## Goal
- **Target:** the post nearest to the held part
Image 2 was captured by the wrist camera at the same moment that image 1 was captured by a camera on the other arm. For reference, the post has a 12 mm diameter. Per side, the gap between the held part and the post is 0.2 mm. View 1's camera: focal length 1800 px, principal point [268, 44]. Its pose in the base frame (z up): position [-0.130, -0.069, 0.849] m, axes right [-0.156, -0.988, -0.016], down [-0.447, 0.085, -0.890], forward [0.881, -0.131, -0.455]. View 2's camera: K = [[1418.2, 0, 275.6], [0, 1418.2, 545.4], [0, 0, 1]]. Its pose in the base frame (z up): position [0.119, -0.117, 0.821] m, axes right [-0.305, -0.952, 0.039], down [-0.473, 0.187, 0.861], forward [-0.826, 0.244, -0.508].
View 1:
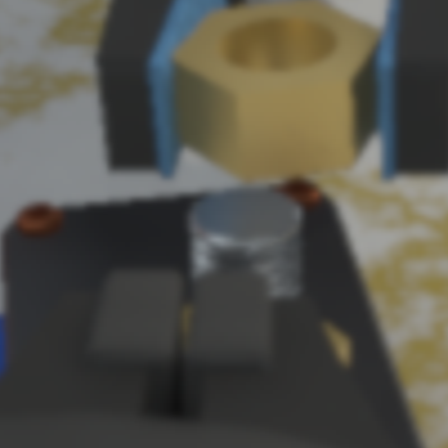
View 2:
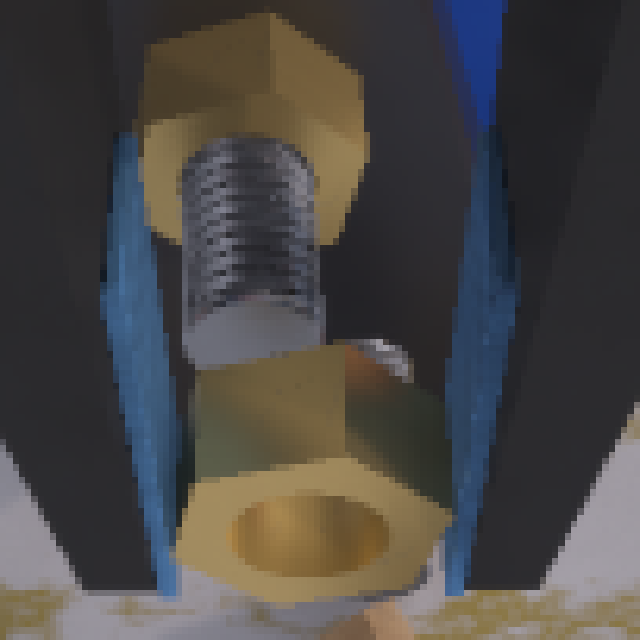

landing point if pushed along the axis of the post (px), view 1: [284, 208]
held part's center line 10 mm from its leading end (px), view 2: [309, 535]
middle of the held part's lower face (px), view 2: [308, 426]
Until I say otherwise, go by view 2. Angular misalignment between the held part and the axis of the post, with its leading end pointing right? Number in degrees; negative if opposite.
+2.5
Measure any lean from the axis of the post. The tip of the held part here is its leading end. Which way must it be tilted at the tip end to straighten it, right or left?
left
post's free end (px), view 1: [244, 213]
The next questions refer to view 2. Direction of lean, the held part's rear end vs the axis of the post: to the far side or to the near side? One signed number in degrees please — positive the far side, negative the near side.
-0.2
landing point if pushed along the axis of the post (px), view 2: [302, 332]
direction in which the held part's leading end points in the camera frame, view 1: [0.06, 0.89, 0.45]
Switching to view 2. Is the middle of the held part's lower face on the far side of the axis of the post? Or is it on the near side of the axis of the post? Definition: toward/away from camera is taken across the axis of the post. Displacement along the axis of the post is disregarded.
near side
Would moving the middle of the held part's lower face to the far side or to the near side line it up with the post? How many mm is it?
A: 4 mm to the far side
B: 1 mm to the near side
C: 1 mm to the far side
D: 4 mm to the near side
C
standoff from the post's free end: 9 mm
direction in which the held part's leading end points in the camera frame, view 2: [0.01, -0.86, 0.51]
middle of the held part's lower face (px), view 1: [283, 131]
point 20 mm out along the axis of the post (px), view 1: [240, 45]
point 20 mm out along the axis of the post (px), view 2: [261, 553]
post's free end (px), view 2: [253, 344]
